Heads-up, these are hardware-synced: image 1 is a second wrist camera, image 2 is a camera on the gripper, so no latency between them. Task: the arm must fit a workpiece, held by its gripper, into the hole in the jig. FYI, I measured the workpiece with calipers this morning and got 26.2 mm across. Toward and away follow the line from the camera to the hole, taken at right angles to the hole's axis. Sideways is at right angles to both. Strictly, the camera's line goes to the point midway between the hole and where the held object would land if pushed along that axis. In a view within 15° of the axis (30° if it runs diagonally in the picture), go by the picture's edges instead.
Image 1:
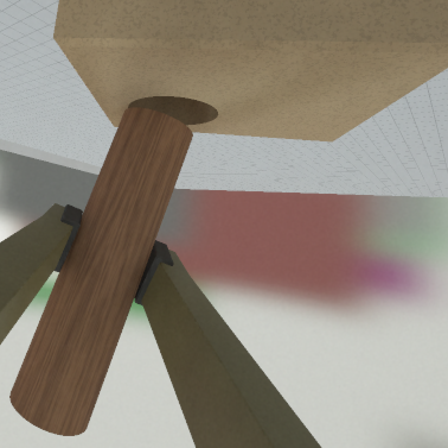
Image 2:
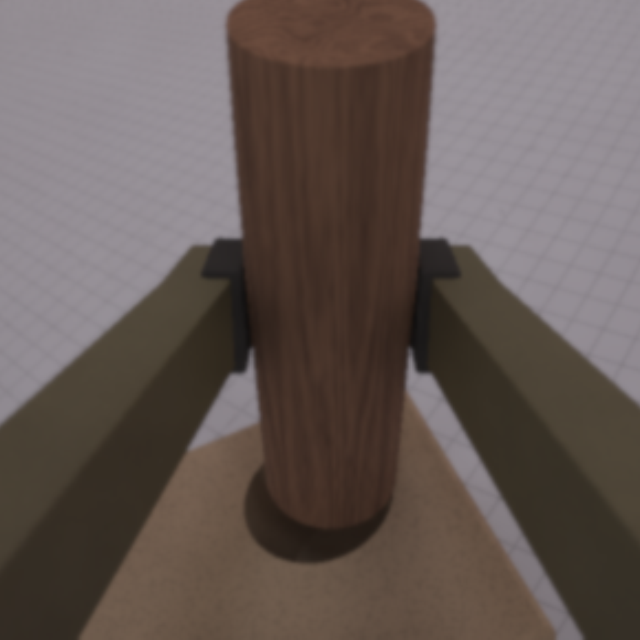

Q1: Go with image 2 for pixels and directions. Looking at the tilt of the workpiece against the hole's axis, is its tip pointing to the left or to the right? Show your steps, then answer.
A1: Tip at (331, 473)
50 mm back along its center line: (331, 302)
If it were straight, that would be at (253, 310)
The difference has a component of 72.7 px to the right
At about 6.27 px/mm, that's 72.7 / 6.27 = 11.6 mm
Its back end leans asin(11.6 / 50) = 13° that way, so its tip points to the left
Final answer: Left

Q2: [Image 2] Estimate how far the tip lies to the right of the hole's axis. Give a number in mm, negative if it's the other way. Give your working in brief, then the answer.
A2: Tip at (331, 473), hole at (317, 496)
Gap along the axis ≈ 5.0 mm
Pushed straight in, it lands at (337, 485)
Its miss has a component of 22.5 px to the right
Scale that way ≈ 4.84 px/mm
Offset = 22.5 / 4.84 = 4.6 mm
Final answer: 4.6

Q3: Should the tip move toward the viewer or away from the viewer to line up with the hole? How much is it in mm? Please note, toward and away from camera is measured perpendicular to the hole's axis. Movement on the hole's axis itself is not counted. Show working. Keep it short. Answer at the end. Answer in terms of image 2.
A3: Image 2: tip at (331, 473), hole at (317, 496)
Image 1: tip at (157, 125), hole at (172, 112)
Let g be the gap along the axis, d the offset away from image 2's camera, and s the offset to the right in image 2
s ≈ 4.6 mm
In image 2 it looks 2.9 mm out along the axis: 0.56 g + 0.83 d - 0.02 s = 2.9
In image 1 it looks 5.0 mm out along the axis: 0.95 g + 0.31 d + 0.04 s = 5.0
Solving: g = 5.0 mm, d = 0.2 mm
Final answer: 0.2 mm toward

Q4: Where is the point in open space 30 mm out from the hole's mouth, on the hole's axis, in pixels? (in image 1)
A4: (163, 195)

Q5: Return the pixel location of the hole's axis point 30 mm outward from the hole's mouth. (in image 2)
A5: (273, 414)

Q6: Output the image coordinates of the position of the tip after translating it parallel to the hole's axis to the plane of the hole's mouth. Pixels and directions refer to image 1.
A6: (159, 111)
